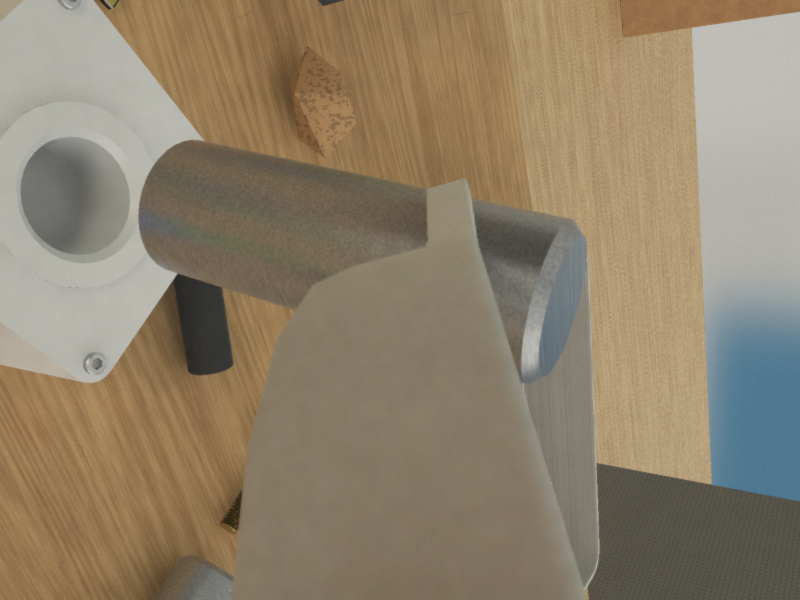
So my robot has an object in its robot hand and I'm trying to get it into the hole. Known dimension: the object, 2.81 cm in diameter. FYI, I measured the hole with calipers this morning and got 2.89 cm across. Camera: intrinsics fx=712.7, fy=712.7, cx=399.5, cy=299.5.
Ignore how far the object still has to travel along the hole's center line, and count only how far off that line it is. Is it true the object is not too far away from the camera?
Yes
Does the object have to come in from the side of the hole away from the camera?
No
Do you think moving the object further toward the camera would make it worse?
Yes
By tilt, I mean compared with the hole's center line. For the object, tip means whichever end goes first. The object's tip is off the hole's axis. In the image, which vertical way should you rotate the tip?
Down
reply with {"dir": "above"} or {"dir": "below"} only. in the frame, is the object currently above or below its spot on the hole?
{"dir": "below"}
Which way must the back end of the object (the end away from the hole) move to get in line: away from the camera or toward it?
Toward it
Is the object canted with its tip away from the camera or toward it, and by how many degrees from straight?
Tip toward the camera, 7.3°
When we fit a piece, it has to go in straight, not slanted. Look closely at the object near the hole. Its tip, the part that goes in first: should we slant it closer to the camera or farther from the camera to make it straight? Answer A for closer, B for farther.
B
